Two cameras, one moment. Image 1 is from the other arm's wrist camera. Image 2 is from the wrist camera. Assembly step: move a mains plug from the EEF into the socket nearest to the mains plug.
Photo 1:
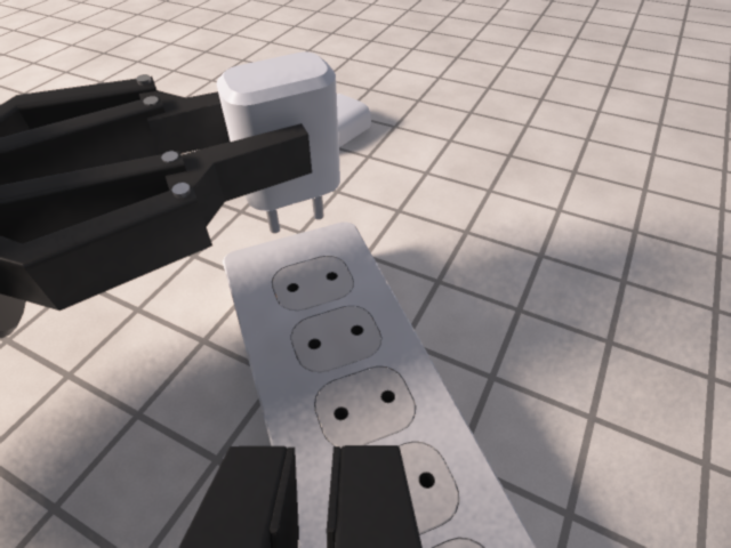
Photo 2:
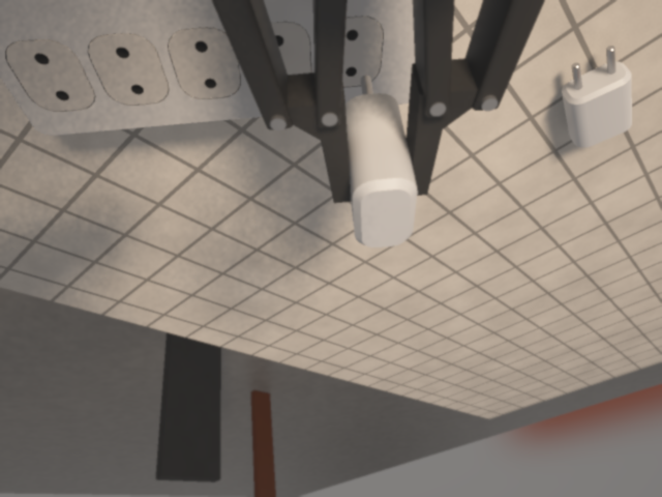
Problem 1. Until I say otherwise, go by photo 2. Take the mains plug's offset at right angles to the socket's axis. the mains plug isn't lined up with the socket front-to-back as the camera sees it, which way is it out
forward, toward the camera
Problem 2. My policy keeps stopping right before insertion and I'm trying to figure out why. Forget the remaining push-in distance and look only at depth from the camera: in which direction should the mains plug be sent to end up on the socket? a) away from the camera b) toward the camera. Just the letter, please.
a
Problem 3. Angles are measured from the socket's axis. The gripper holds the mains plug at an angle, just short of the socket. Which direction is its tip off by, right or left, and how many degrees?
Right, 4 degrees
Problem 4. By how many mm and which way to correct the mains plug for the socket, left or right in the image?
0.8 mm left
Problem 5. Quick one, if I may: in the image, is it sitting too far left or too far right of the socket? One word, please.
right
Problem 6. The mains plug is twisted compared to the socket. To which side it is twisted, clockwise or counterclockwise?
Counterclockwise
